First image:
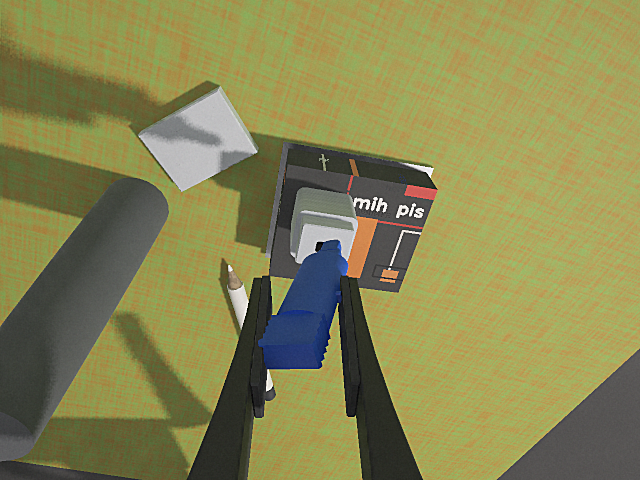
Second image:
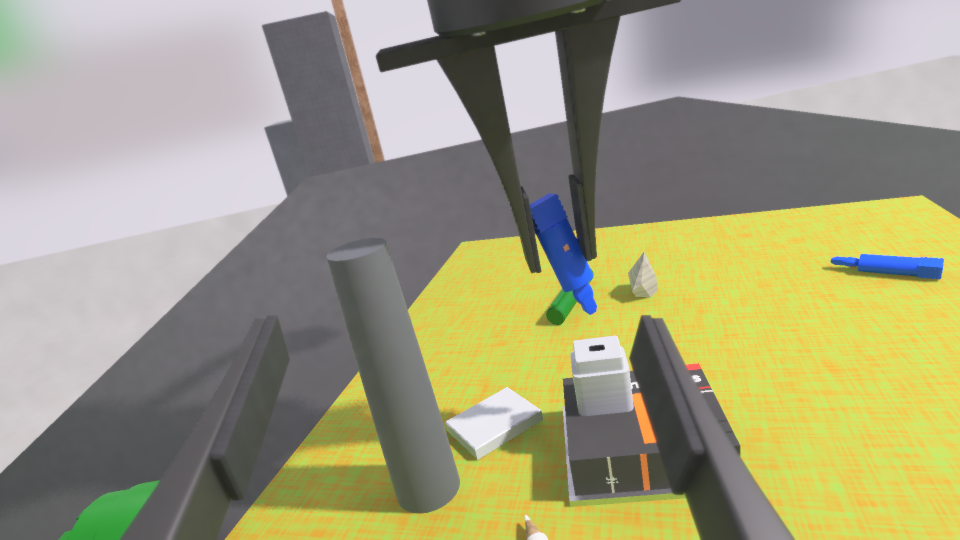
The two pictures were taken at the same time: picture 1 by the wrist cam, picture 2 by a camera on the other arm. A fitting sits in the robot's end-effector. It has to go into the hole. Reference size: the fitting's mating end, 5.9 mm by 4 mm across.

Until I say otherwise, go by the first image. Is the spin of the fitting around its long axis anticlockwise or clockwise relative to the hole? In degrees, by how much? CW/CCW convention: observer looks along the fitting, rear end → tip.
24° anticlockwise

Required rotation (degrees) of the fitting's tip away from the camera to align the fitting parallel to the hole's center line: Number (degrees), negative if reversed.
-6

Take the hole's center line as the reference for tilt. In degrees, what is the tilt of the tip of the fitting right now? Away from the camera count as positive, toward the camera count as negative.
+6°

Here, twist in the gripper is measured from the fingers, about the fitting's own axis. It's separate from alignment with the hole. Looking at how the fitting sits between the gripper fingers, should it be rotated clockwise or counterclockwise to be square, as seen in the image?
Clockwise

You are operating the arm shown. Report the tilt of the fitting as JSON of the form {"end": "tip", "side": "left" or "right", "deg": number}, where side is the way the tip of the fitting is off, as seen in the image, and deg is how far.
{"end": "tip", "side": "right", "deg": 14}

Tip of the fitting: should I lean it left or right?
Left.

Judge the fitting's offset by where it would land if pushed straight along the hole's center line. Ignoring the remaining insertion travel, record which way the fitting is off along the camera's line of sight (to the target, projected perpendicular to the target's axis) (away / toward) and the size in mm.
Toward, 10 mm

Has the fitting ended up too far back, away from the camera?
No

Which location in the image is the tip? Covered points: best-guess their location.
(334,242)

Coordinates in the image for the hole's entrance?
(324,247)

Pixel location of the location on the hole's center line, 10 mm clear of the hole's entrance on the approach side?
(326,262)

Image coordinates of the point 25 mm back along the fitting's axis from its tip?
(318,282)

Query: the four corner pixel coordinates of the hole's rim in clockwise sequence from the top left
(317,241), (334,244), (331,253), (315,251)

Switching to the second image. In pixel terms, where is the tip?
(592,312)

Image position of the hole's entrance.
(596,348)

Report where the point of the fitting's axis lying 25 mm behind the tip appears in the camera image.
(570,265)

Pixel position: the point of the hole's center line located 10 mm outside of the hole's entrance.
(594,328)

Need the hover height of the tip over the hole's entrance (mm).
12

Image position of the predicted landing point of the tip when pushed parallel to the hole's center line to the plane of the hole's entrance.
(595,336)

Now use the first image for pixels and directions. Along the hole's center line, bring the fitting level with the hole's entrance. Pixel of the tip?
(331,224)
